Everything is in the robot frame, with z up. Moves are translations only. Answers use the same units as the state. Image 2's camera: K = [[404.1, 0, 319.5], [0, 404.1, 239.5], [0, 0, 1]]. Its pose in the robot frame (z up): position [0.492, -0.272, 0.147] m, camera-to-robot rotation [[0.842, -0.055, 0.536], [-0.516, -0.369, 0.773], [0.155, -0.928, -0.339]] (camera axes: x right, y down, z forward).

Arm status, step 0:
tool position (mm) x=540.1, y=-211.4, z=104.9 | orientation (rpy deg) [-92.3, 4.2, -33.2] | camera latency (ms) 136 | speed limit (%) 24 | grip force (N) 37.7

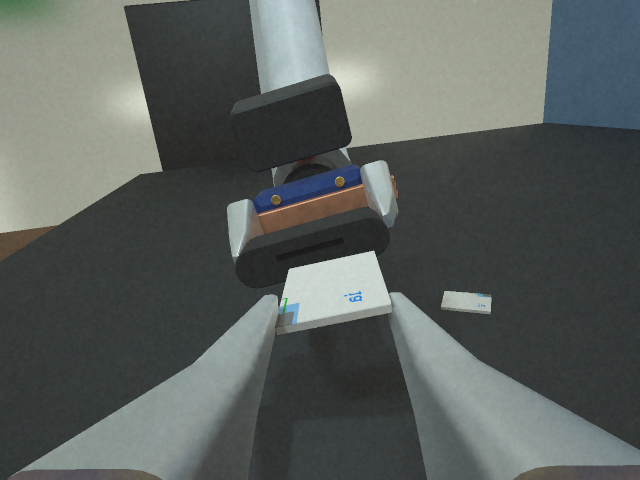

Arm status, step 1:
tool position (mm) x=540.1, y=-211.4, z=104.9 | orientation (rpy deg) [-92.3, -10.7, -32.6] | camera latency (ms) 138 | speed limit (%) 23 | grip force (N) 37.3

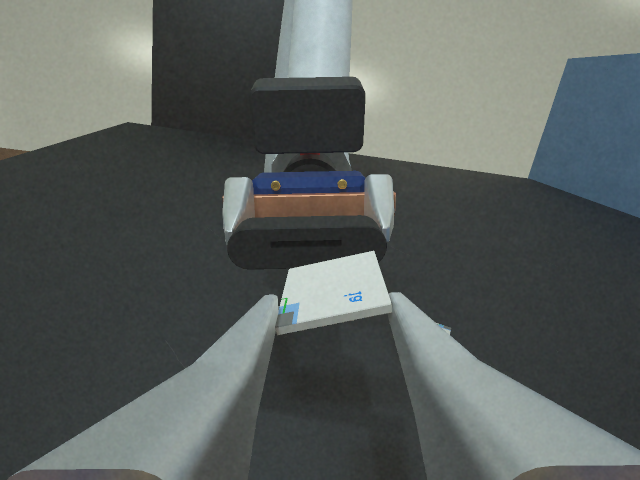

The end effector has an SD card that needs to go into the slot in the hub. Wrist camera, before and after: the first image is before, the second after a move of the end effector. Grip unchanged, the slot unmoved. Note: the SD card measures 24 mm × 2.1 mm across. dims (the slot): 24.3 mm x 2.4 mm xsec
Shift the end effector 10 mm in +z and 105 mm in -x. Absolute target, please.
x=435.1, y=-211.4, z=114.9
